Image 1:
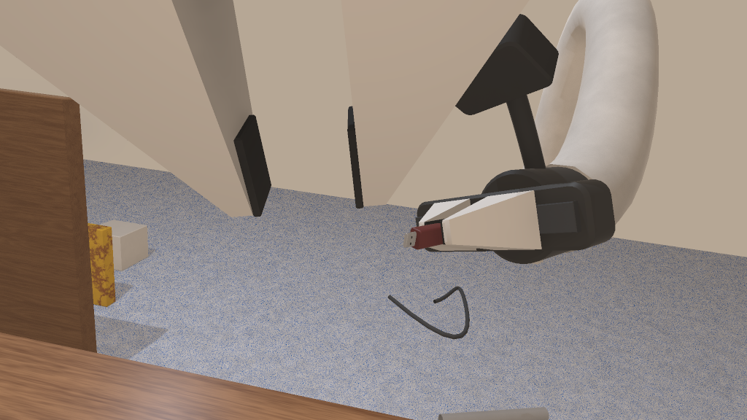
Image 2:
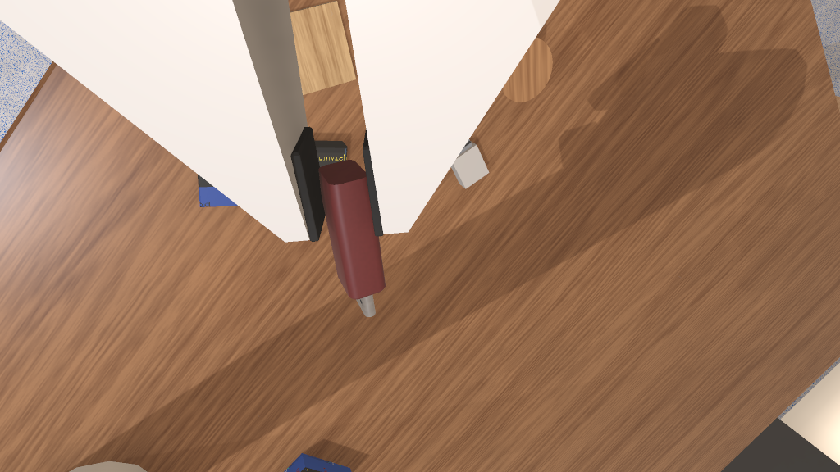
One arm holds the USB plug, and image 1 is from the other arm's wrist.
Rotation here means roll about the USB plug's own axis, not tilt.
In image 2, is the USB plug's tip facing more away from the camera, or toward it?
Away
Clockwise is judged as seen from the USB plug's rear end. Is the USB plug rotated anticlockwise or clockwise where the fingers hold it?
Anticlockwise
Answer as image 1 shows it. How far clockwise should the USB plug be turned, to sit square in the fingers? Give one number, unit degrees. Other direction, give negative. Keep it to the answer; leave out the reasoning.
-23
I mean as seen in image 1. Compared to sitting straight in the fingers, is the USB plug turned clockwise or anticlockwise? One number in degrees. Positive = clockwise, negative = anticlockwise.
23
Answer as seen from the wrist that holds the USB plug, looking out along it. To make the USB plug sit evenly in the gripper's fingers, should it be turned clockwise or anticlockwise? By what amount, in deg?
23° clockwise
